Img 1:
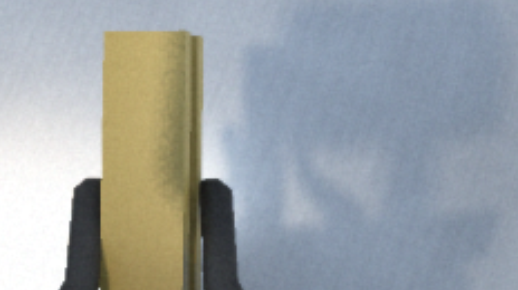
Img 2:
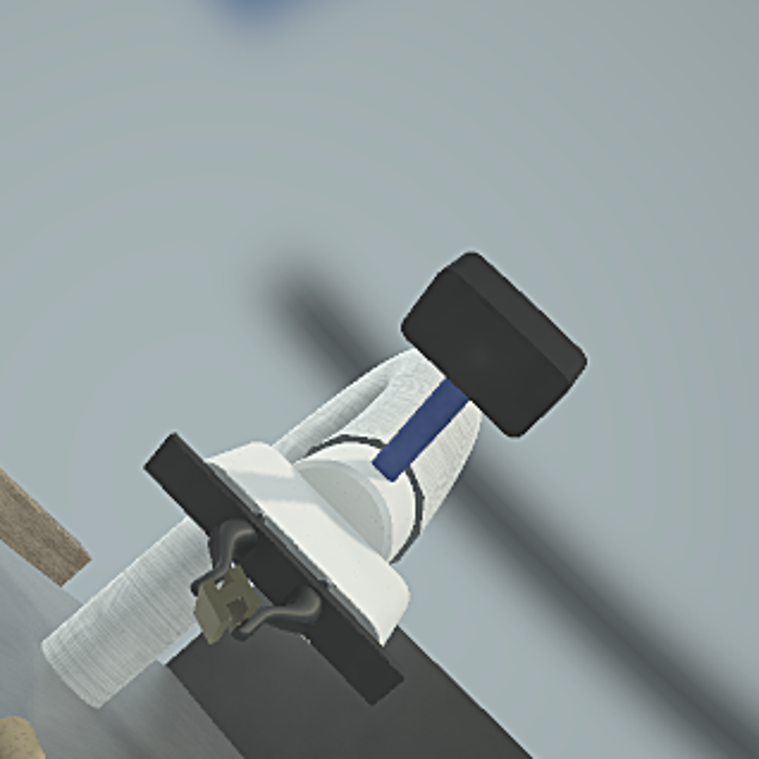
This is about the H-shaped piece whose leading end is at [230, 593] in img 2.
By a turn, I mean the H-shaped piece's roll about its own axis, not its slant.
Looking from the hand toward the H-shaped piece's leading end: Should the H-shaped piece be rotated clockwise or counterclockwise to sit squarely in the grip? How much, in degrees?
16° clockwise
